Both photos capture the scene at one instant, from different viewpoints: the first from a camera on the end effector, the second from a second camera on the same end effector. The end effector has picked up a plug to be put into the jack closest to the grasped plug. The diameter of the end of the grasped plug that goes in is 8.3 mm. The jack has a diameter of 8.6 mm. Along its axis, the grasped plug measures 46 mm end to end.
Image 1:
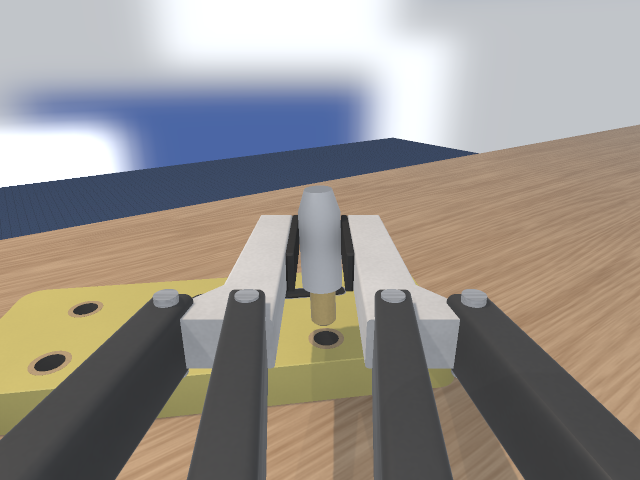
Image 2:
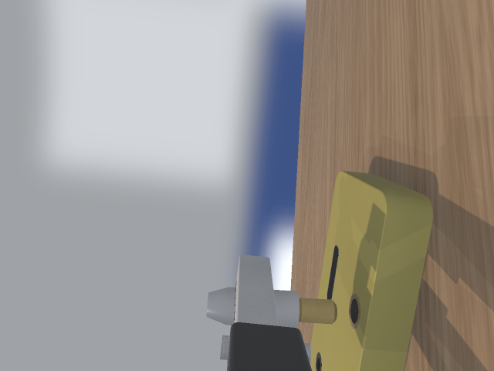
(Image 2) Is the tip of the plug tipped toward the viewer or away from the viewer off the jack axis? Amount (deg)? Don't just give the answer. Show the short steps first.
If it were straight, the plug would be seen about 74° from end-on
It's seen about 75° from end-on
Its back end leans 75 - 74 = 1° away from the viewer, so its tip points toward the viewer
So: Toward, 1°

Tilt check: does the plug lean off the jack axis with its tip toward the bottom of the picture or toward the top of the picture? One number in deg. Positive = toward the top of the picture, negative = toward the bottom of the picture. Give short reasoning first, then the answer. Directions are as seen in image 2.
Tip at [335, 311]
30 mm back along its center line: [251, 307]
If it were straight, that would be at [251, 304]
The difference has a component of 3.0 px toward the bottom of the picture
At about 2.96 px/mm, that's 3.0 / 2.96 = 1.0 mm
Its back end leans asin(1.0 / 30) = 2° that way, so its tip points toward the top of the picture
So: +2
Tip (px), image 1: [323, 321]
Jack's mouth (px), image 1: [326, 338]
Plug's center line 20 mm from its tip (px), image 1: [321, 267]
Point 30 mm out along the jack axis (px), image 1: [326, 258]
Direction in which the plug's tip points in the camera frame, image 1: [0.04, 0.93, 0.37]
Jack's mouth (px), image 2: [354, 311]
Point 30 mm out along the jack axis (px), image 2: [271, 303]
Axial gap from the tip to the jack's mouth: 7.0 mm
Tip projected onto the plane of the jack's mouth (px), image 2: [354, 313]
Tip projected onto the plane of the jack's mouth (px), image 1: [323, 338]
